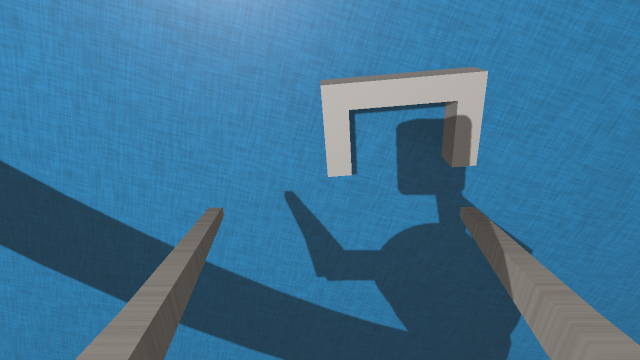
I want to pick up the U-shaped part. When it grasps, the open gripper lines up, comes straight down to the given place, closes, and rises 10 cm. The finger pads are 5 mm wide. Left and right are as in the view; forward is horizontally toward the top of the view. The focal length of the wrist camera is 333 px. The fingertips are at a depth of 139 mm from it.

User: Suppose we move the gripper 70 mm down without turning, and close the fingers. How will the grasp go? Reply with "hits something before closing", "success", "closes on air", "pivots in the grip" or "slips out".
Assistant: success
